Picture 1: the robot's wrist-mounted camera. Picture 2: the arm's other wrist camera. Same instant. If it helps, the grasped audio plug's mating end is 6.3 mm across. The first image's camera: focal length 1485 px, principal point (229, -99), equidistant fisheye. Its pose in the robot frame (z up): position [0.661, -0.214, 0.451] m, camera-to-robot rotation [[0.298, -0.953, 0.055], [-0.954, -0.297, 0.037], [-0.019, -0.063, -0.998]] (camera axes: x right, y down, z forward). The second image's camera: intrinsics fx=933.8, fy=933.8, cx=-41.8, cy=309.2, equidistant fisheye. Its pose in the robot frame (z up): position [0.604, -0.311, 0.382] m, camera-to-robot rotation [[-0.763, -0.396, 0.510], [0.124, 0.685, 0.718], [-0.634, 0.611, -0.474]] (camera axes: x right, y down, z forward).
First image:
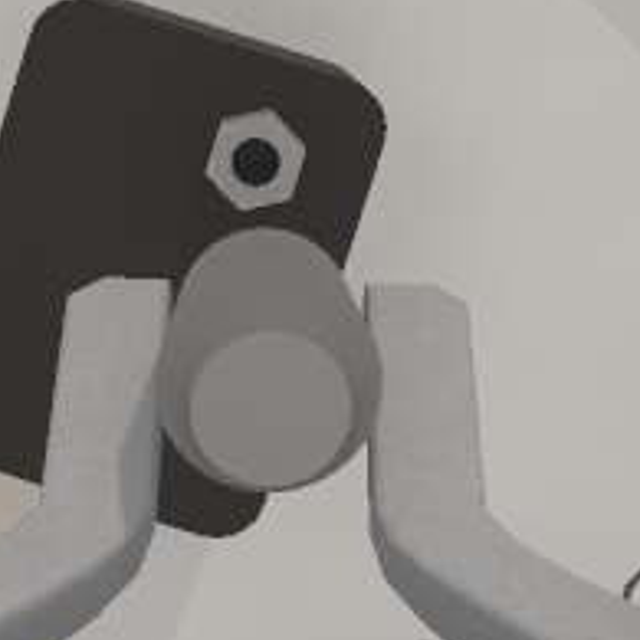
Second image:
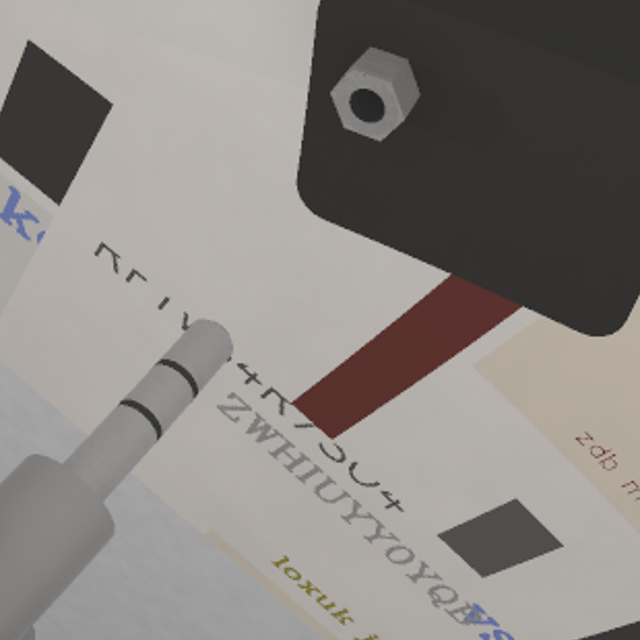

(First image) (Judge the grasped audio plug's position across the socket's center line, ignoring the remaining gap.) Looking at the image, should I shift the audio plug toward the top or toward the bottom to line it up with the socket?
Shift it toward the top of the image.

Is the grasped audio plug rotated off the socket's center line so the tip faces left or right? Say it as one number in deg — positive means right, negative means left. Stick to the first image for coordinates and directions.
0

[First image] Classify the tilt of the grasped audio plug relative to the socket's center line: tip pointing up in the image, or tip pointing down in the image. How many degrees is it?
Down, 4 degrees

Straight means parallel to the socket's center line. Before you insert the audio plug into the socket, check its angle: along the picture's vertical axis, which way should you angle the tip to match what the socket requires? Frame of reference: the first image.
Up

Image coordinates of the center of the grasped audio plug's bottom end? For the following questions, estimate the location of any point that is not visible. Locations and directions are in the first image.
(261, 266)

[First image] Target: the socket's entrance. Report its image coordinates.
(255, 162)

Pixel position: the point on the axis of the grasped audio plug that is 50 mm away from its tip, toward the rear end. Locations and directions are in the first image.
(267, 361)

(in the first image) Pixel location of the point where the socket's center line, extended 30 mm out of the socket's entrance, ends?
(255, 190)

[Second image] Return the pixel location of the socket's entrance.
(367, 105)

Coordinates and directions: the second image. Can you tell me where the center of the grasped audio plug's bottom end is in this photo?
(216, 334)

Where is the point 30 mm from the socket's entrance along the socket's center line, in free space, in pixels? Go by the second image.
(299, 199)

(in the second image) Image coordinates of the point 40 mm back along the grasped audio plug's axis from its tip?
(8, 561)

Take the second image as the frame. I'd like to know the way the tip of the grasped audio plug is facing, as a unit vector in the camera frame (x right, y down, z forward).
[0.68, -0.59, 0.43]

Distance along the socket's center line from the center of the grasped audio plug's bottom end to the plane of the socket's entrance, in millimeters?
62.1 mm

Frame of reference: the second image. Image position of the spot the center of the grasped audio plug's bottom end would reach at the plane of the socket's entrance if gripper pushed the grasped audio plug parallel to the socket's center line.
(383, 103)

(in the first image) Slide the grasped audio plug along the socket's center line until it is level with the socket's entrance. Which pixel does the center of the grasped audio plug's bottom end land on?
(260, 185)

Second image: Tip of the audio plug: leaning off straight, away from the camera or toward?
Toward

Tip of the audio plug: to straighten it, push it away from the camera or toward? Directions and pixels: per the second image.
Away

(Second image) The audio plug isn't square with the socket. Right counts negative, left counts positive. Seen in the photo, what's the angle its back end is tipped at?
3°

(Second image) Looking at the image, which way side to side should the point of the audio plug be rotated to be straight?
Left
